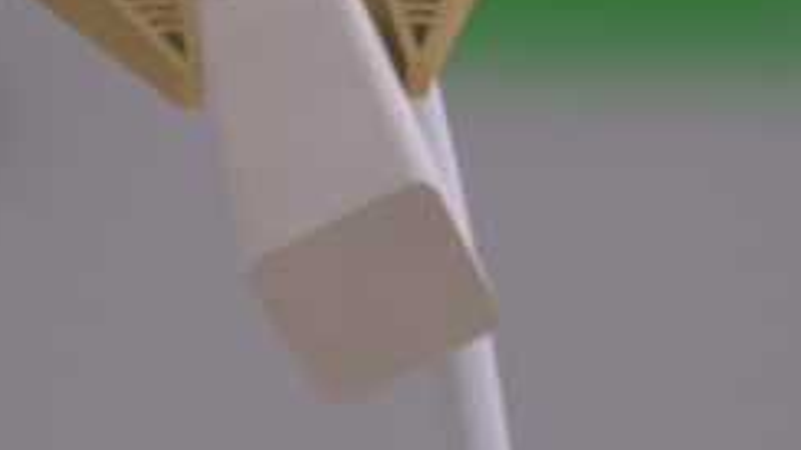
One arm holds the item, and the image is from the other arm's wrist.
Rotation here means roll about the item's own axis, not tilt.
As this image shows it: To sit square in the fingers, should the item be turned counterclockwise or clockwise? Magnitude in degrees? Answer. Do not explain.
28.0 degrees clockwise

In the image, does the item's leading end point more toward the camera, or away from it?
Toward

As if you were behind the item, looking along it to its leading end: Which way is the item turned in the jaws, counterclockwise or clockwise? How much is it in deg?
28.0 degrees clockwise

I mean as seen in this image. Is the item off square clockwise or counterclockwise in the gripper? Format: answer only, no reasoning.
Counterclockwise
